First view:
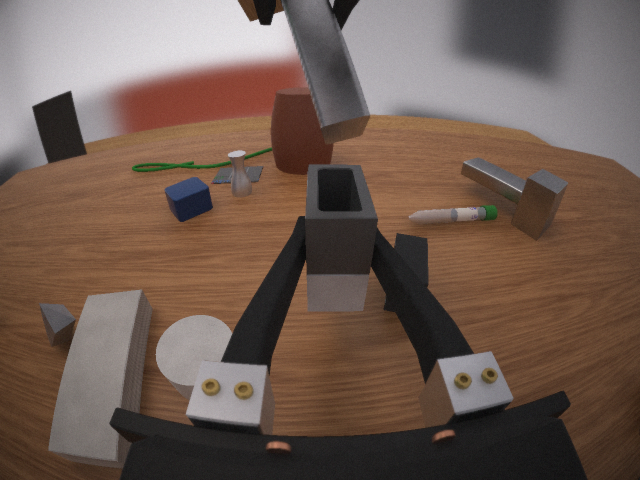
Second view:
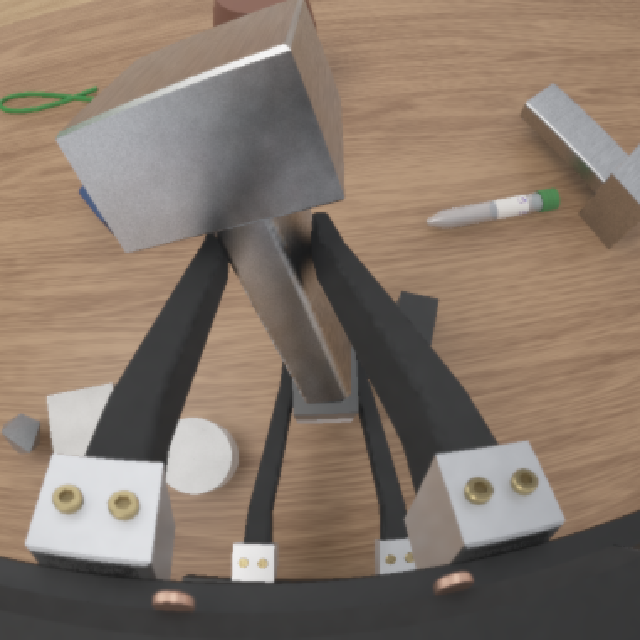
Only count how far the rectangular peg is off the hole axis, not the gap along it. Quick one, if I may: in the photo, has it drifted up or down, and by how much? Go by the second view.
Down, 6.1 mm

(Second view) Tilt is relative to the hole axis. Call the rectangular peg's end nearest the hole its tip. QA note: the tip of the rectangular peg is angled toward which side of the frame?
Right

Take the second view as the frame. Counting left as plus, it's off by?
-1.3 mm

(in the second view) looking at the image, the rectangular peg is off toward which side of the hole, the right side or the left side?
the right side

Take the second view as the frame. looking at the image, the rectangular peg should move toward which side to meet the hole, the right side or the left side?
the left side

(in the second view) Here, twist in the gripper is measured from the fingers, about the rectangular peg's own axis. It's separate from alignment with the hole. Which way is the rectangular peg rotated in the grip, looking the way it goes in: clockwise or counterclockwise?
clockwise

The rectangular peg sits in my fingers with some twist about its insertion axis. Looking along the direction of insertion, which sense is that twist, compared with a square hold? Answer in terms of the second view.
Clockwise

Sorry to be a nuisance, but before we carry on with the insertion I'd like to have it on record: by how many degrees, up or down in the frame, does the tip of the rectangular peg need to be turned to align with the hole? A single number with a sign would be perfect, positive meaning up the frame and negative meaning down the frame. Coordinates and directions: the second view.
+28°
